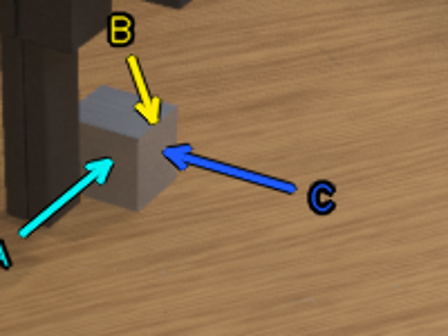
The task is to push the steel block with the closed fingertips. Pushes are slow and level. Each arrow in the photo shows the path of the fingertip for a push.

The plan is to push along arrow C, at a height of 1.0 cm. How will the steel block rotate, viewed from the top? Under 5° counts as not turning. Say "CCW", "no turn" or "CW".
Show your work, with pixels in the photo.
The push goes from [291, 188] to [168, 152].
In the photo, it goes mostly left.
The center of mass is at [119, 147]. Projected to the push's height, it's at [120, 160].
The push's line passes above the center of mass.
Pushing left, above the center of mass, turns it counterclockwise.
Answer: CCW
